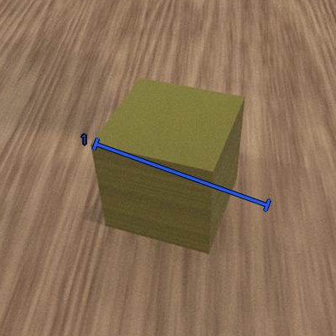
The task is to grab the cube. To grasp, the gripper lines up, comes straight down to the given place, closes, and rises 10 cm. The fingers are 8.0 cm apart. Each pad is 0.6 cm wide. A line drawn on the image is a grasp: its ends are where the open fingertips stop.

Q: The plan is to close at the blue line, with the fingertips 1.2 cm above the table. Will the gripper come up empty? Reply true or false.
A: false
